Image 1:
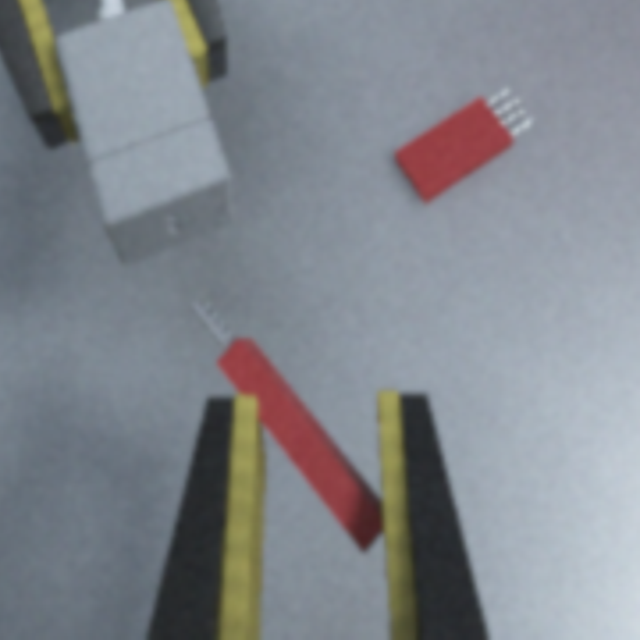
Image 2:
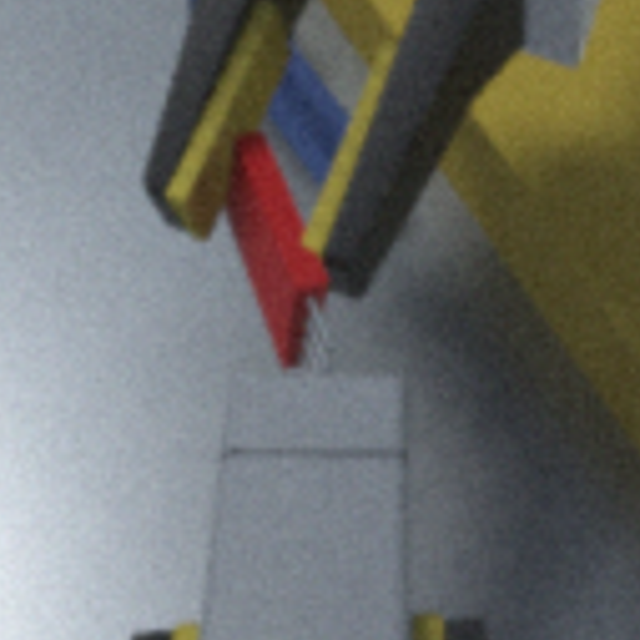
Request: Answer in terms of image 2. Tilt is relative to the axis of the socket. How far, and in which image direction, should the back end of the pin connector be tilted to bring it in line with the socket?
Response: 22° to the right
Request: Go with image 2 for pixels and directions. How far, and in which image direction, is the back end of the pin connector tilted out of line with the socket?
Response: 22° to the left
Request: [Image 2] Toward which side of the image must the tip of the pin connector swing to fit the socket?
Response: Left
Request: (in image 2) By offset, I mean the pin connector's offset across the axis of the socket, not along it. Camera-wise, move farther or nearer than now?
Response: Nearer
